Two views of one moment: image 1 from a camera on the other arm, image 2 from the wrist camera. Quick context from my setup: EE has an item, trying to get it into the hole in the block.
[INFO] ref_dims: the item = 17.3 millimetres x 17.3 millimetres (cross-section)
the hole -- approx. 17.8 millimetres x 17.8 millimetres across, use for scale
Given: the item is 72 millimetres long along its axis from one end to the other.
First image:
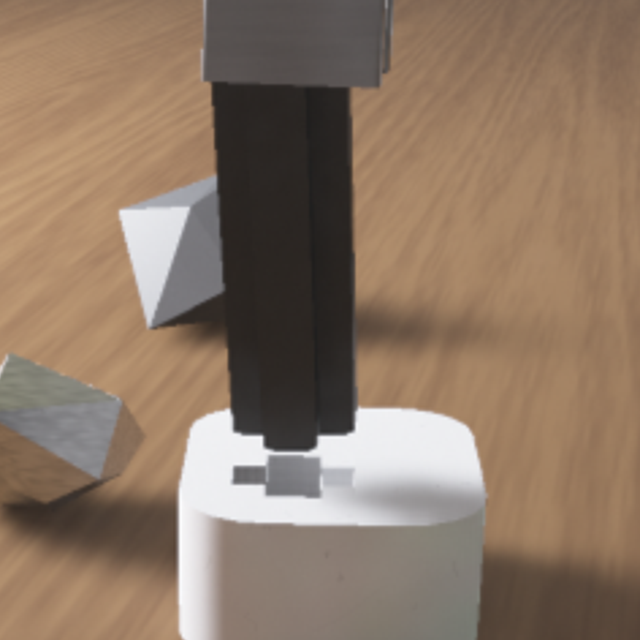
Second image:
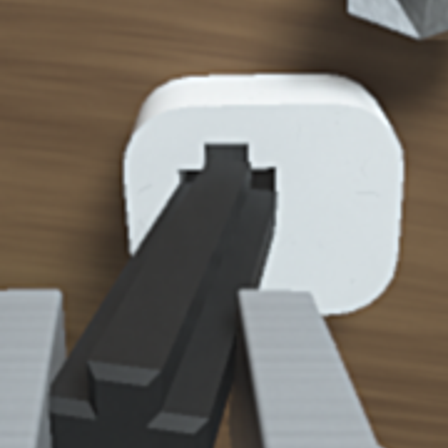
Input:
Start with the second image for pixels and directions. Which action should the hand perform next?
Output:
Tilt the item's rear end 9° right and 3° away from the camera, pivoting on its tip. Turn it 4° counterclockwise, as seen from its rear end. Then guide it straight in.
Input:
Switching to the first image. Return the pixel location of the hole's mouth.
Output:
(293, 475)
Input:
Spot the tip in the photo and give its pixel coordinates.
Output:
(295, 427)
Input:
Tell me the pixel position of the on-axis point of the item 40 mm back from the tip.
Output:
(284, 152)
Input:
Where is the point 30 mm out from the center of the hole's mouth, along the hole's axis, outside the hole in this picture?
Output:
(298, 269)
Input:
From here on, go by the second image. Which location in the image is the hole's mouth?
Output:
(227, 188)
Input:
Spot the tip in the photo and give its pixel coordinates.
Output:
(228, 204)
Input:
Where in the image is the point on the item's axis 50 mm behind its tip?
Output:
(167, 341)
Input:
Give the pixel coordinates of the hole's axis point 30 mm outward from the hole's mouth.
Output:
(228, 261)
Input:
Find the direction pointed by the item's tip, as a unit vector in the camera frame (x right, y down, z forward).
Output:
[0.23, -0.51, 0.83]
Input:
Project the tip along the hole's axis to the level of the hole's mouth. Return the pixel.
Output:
(228, 189)
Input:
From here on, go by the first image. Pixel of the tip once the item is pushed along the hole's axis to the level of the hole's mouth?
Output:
(294, 475)
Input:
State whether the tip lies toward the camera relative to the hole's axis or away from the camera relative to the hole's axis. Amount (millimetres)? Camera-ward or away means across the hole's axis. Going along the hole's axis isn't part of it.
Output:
0 mm
